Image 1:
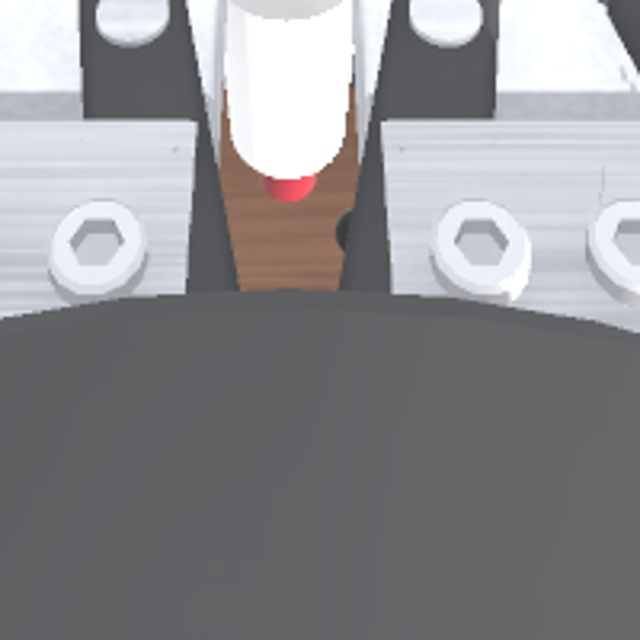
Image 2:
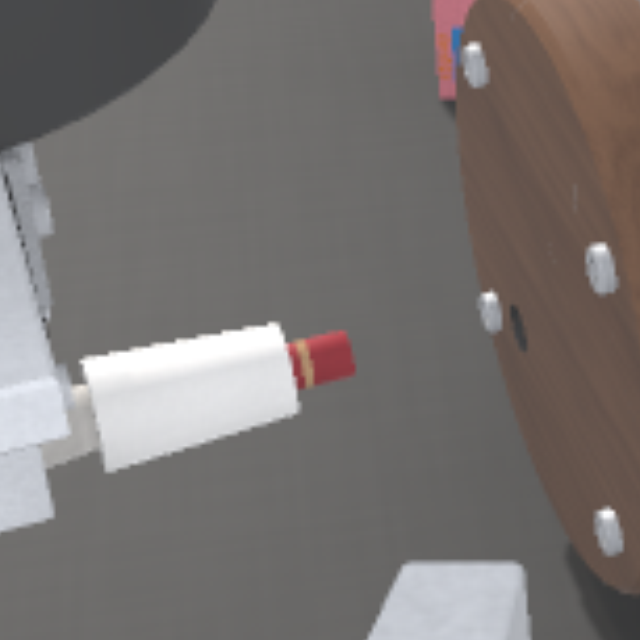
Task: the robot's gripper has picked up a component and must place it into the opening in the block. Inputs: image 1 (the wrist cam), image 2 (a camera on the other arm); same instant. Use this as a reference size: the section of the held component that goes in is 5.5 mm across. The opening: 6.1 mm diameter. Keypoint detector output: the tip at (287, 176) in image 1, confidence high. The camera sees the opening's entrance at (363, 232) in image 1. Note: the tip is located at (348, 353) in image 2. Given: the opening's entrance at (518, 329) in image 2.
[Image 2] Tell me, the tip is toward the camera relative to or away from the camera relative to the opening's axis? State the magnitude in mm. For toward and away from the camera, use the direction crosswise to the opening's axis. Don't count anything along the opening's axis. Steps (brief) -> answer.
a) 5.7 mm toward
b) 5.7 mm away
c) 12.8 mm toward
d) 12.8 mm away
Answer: Image 2: tip at (348, 353), opening at (518, 329)
Image 1: tip at (287, 176), opening at (363, 232)
Let g be the gap along the axis, d the offset away from image 2's camera, and s the offset downward in image 2
s ≈ -2.1 mm
In image 2 it looks 19.6 mm out along the axis: 0.98 g + 0.22 d = 19.6
In image 1 it looks -7.6 mm across the axis (right is positive): 0.71 d - 0.7 s = -7.6
Solving: g = 22.9 mm, d = -12.8 mm
Answer: c
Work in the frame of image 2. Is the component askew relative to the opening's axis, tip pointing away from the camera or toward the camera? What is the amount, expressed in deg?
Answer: 0°
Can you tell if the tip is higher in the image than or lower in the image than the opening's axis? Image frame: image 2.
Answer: Higher
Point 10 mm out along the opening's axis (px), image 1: (366, 174)
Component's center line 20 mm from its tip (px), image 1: (287, 31)
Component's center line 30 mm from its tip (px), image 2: (81, 419)
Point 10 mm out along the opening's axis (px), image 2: (441, 348)
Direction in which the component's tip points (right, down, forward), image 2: [0.90, -0.21, 0.39]
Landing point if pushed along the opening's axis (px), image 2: (537, 307)
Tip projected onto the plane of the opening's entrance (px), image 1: (286, 318)
